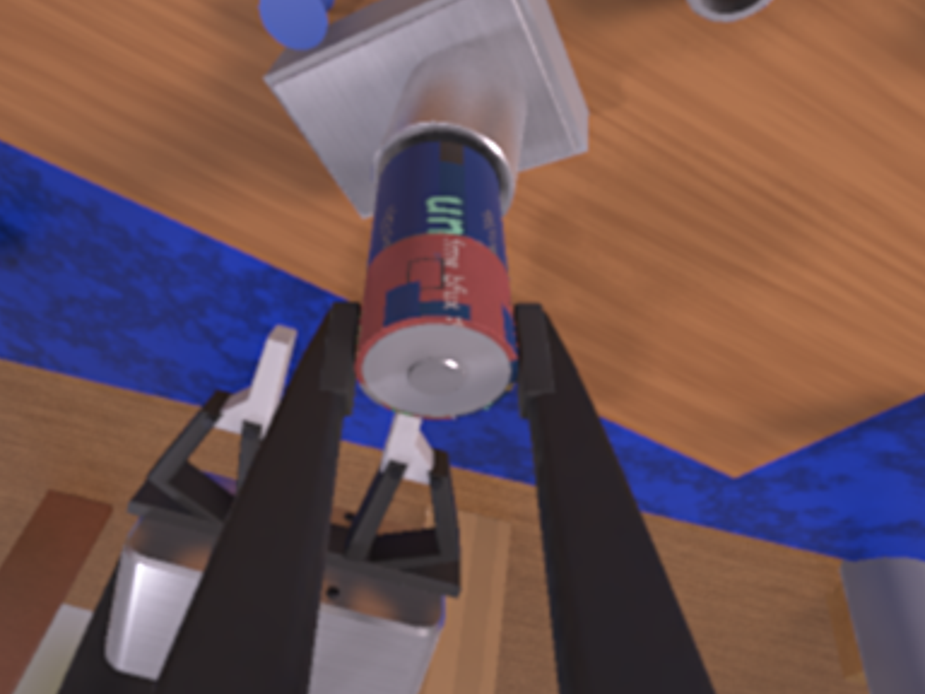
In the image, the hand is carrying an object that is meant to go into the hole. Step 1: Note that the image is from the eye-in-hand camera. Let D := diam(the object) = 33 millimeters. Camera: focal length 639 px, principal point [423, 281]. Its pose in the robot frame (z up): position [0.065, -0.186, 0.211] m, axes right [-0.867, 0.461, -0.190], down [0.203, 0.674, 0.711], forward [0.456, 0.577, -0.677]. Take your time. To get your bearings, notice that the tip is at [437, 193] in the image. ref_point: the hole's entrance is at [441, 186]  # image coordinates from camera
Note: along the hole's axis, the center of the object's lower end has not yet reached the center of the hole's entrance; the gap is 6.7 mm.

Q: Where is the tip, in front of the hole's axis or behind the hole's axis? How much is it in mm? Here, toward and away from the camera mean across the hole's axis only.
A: In front, 2.4 mm
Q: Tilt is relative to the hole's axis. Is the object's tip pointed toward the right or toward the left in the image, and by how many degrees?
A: Toward the left, 9°
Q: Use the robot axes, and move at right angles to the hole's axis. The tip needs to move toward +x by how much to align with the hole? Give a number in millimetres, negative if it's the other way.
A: 1.2
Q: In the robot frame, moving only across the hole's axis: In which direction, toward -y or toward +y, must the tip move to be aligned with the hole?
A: +y
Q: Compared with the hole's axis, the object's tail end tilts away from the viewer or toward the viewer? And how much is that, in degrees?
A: Toward, 4°
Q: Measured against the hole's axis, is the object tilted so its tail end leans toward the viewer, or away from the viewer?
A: Toward
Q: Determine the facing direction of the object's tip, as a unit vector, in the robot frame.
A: [0.17, -0.04, -0.98]
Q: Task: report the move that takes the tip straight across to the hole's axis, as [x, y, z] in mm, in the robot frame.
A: [1.2, 2.1, 0.0]
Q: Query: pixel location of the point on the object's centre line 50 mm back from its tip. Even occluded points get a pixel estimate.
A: [436, 332]
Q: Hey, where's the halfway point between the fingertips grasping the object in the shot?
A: [436, 314]
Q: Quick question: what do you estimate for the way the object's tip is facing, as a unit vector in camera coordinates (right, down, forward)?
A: [0.02, -0.69, 0.72]
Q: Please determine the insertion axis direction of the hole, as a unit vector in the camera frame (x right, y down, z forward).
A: [0.19, -0.71, 0.68]
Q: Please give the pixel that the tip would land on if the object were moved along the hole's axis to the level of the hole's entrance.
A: [442, 179]
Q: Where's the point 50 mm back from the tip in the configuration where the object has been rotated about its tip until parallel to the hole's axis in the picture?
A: [397, 336]
